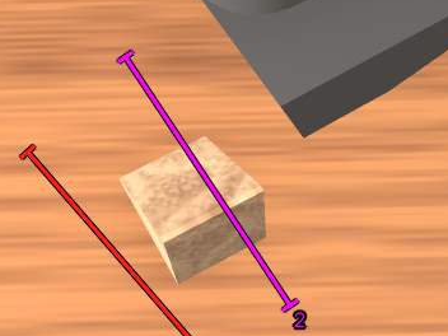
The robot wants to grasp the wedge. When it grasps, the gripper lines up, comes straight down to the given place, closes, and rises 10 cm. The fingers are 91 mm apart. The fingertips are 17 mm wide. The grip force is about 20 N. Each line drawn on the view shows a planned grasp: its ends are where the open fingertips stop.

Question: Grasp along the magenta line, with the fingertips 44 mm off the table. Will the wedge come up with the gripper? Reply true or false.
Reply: false
